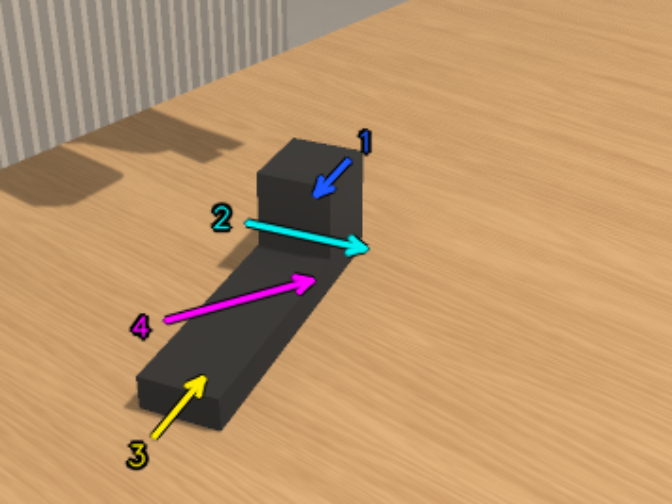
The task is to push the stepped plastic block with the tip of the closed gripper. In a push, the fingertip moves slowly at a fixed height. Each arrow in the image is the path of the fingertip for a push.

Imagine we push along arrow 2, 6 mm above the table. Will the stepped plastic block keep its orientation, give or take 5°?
No
